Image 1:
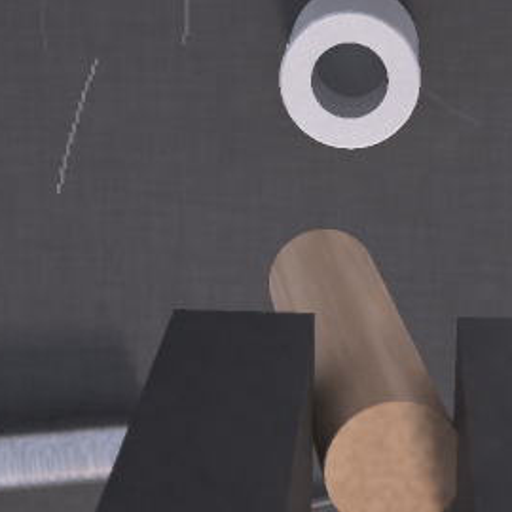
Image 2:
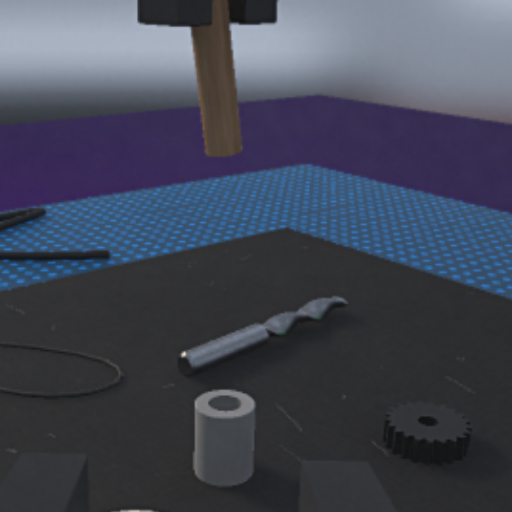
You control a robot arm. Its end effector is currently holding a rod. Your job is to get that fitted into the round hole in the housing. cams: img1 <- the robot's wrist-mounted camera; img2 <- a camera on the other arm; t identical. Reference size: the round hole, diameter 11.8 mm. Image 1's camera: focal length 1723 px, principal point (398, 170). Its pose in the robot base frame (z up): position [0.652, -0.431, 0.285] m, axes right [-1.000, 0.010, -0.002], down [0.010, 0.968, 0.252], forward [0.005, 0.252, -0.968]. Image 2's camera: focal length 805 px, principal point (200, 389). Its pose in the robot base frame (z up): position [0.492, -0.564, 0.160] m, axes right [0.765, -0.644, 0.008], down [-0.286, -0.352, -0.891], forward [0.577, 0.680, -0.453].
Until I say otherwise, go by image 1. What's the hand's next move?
Tilt the rod's rear end 10 degrees left, pivoting on its tip. Move the rod 3.7 mm up in the image. Then slide it straight in.

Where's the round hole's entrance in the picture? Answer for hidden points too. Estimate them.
(349, 80)

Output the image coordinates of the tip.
(322, 280)

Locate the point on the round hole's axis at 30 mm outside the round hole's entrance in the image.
(343, 125)

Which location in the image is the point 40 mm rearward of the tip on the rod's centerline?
(382, 434)

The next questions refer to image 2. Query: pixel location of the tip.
(224, 151)

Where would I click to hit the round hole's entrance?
(225, 403)

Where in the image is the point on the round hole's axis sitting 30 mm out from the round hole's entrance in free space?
(227, 323)

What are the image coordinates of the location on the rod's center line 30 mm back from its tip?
(212, 47)

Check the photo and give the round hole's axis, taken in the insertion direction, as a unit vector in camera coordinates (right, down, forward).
[-0.01, 0.89, 0.45]

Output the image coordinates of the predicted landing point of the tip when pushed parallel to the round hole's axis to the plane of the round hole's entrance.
(218, 399)

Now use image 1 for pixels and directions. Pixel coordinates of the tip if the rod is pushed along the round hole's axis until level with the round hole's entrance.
(347, 104)
